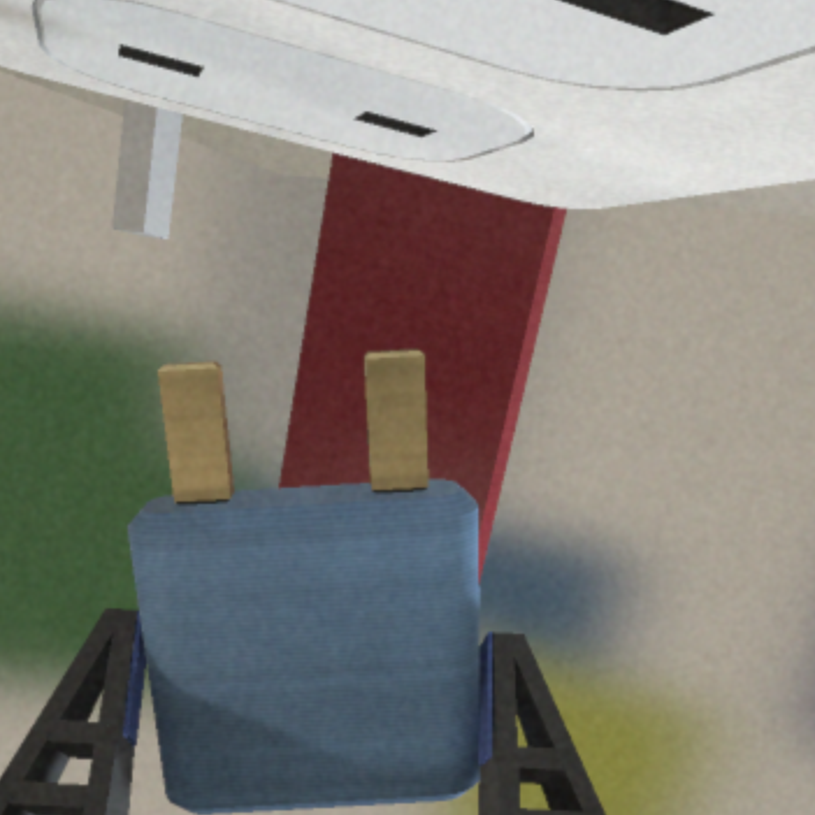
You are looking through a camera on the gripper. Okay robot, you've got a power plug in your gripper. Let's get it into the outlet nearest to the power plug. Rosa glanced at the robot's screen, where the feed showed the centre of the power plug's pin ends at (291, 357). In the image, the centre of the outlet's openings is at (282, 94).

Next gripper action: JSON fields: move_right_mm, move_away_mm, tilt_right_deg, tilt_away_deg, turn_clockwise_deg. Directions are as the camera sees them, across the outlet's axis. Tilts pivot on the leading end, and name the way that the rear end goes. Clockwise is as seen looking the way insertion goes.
{"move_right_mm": -4.8, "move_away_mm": -8.3, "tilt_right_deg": -14, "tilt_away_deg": -1, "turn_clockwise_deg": 14}
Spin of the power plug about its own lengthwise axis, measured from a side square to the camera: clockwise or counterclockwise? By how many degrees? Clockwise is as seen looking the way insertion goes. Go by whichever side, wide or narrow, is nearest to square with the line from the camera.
3° counterclockwise
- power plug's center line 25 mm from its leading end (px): (308, 579)
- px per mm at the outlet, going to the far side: 2.4
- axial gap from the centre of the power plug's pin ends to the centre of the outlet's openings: 22.9 mm
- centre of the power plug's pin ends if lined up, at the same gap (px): (245, 351)
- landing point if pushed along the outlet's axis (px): (328, 123)
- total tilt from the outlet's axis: 14°
